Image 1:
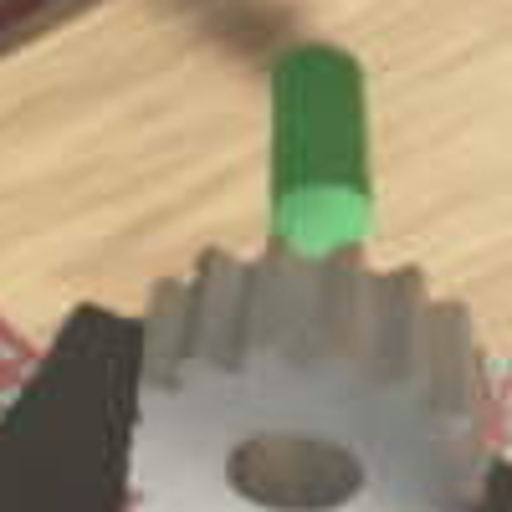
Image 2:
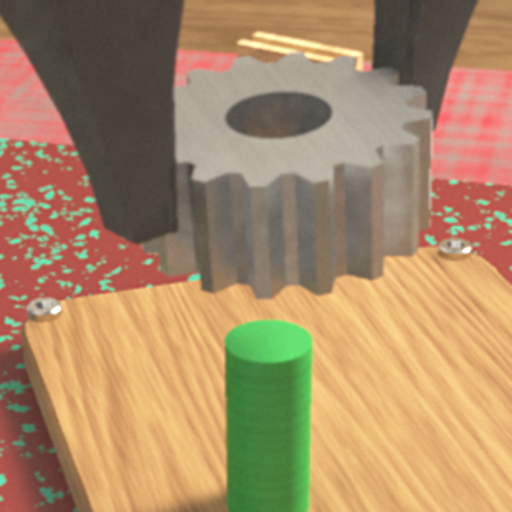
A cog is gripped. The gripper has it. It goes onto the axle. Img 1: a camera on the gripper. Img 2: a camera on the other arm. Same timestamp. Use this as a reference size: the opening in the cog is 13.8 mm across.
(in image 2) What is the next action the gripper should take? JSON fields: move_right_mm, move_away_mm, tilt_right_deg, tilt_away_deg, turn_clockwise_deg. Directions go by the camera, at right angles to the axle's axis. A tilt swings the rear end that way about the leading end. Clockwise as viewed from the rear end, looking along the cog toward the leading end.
{"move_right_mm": -2.0, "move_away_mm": 2.6, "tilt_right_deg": 3, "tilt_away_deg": 4, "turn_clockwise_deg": 0}
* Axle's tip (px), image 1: [321, 225]
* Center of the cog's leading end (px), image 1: [305, 363]
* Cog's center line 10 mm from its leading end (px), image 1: [298, 432]
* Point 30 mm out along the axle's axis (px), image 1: [326, 423]
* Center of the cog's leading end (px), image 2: [283, 223]
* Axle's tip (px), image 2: [268, 340]
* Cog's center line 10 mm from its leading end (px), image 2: [280, 155]
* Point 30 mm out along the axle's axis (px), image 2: [268, 140]
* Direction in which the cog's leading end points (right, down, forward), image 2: [0.09, 0.79, 0.61]
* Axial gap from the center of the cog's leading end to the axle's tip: 19.4 mm
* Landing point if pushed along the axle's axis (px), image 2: [282, 349]
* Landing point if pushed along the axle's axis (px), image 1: [304, 241]

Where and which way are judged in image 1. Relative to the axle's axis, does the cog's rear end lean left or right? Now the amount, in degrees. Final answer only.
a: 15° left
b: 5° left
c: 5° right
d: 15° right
b

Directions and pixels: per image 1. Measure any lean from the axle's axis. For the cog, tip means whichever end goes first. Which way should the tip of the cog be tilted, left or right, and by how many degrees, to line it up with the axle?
Left, 5 degrees
